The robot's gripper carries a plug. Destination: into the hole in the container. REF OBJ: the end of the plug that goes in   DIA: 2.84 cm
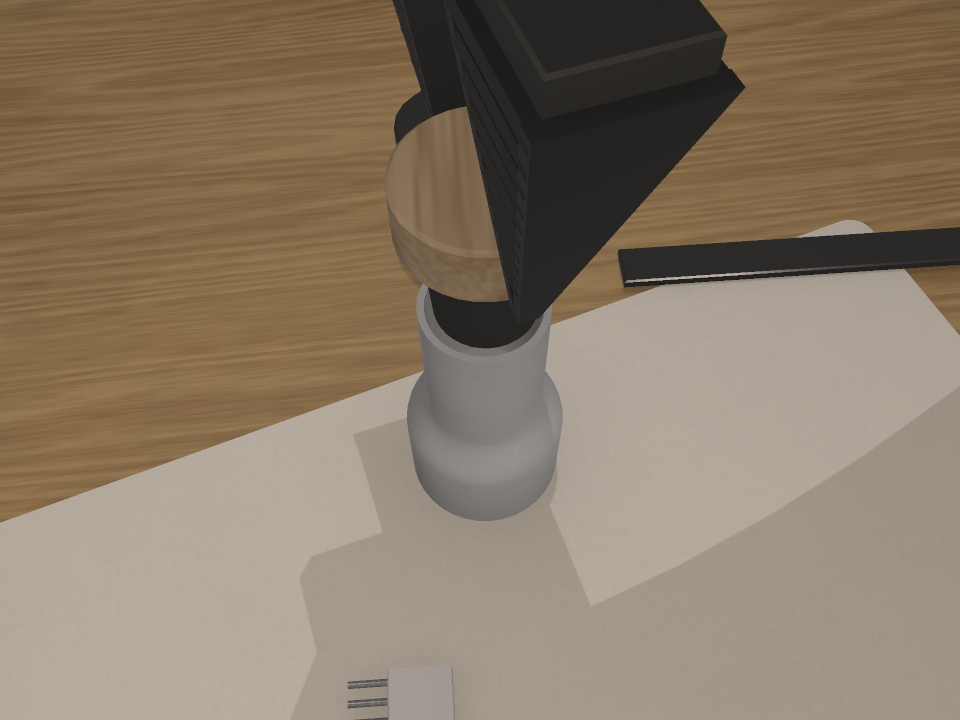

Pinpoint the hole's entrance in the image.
[484, 304]

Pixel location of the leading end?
[485, 302]

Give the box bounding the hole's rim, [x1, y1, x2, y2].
[424, 256, 544, 356]

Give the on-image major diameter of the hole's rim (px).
121

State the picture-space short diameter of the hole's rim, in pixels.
100

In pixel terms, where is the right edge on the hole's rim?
[544, 304]

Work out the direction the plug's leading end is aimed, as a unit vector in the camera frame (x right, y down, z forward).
[0.01, 0.51, 0.86]

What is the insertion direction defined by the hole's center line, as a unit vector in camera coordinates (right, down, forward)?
[0.01, 0.51, 0.86]

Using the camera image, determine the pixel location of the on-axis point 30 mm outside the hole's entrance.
[483, 225]

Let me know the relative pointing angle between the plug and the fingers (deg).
2

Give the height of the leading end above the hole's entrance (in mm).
2

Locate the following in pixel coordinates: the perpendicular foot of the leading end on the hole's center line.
[484, 299]

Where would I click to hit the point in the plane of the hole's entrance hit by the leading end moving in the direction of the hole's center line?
[485, 307]

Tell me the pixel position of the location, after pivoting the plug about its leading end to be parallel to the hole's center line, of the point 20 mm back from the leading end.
[485, 251]

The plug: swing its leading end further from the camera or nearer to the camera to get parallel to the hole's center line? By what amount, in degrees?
0°

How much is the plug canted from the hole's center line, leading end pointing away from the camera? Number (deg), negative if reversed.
0

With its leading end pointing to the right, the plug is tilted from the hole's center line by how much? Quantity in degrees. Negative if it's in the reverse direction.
0

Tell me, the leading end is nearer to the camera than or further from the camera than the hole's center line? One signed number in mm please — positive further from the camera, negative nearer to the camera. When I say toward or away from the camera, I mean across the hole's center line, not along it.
-1

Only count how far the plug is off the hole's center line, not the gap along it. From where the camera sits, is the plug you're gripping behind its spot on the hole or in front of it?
In front

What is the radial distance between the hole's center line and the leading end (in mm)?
1
